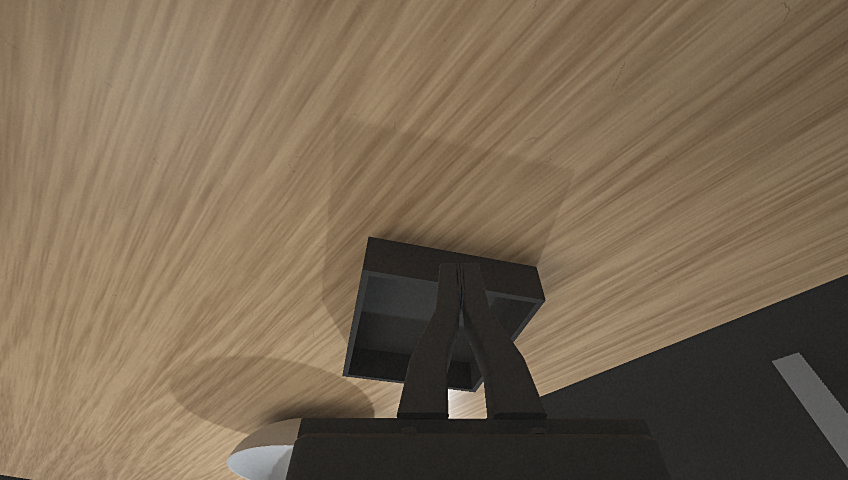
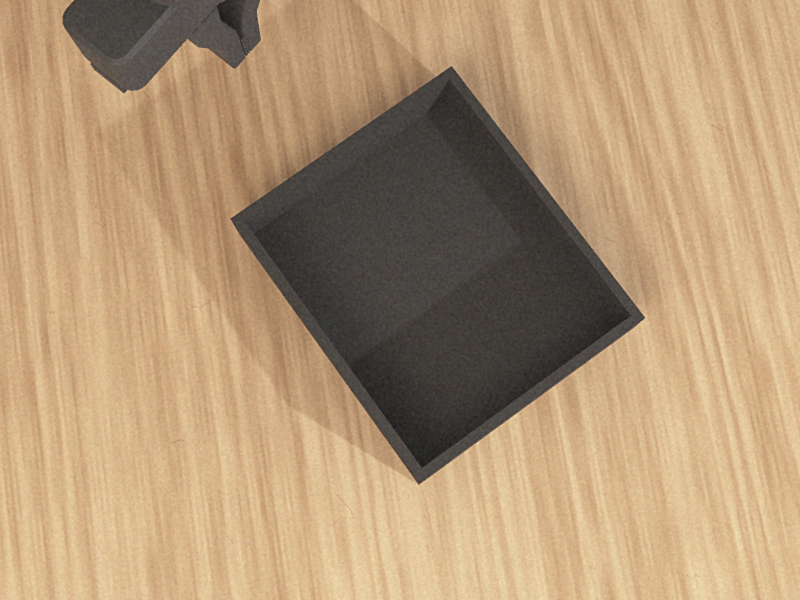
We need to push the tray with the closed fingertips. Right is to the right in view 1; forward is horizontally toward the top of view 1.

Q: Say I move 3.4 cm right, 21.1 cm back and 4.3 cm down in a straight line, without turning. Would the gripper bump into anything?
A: Yes
